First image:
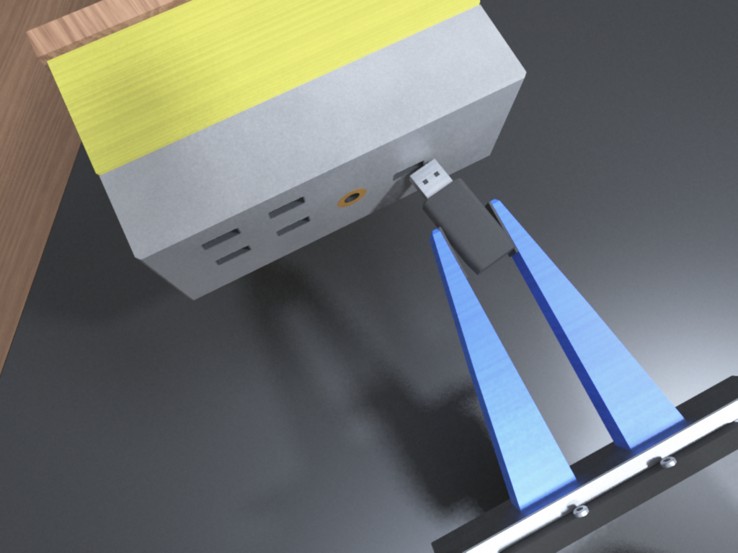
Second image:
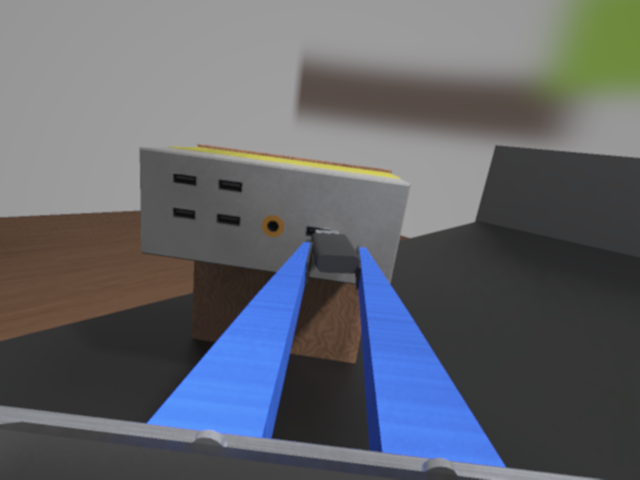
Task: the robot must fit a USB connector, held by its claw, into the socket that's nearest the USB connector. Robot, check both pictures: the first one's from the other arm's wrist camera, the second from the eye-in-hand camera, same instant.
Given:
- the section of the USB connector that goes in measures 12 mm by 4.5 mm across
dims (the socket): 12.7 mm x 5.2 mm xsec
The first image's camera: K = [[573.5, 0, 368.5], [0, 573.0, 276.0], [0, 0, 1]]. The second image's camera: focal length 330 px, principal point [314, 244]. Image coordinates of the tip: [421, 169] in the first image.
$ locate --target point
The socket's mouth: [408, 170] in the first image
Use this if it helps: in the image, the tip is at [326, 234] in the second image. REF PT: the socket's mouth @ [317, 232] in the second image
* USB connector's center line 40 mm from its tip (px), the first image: [486, 249]
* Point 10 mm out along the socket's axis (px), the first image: [421, 191]
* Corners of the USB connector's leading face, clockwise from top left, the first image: [409, 175], [434, 158], [433, 163], [409, 180]
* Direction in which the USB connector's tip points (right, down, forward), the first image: [-0.58, -0.78, 0.21]
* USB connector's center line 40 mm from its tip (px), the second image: [336, 259]
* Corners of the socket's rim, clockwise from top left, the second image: [306, 226], [330, 229], [328, 238], [305, 235]
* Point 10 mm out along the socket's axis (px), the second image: [316, 237]
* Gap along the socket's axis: 1.9 mm
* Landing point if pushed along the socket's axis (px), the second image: [326, 233]
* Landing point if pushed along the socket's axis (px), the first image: [419, 165]
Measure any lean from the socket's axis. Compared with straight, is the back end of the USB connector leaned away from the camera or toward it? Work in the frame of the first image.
Away from the camera
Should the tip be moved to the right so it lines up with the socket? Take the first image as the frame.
No
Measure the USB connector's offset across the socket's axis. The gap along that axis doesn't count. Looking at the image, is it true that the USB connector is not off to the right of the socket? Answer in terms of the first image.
No
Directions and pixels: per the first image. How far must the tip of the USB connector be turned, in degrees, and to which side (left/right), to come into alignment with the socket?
7.6 degrees, right
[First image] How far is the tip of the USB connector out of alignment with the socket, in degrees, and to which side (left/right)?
7.6 degrees, left
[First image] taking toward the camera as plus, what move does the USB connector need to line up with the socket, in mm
+1.4 mm
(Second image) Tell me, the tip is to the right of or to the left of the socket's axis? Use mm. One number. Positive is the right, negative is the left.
4.7
